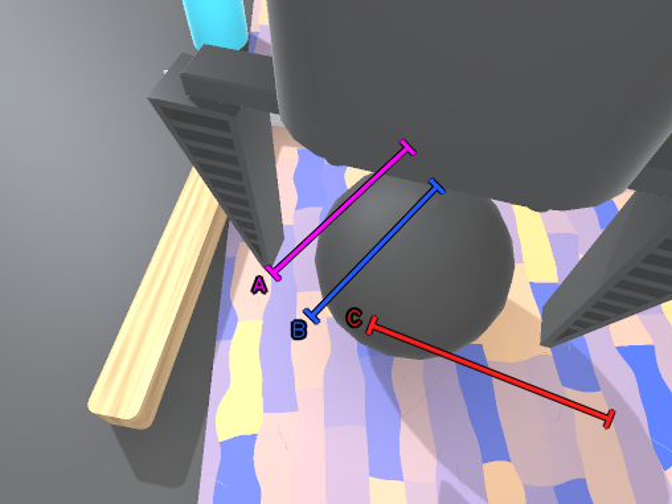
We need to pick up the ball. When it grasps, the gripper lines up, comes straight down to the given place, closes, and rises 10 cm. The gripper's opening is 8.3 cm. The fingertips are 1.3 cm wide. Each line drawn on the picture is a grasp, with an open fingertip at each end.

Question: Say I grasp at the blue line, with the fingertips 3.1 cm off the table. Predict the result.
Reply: It's held firmly, and lifts cleanly.
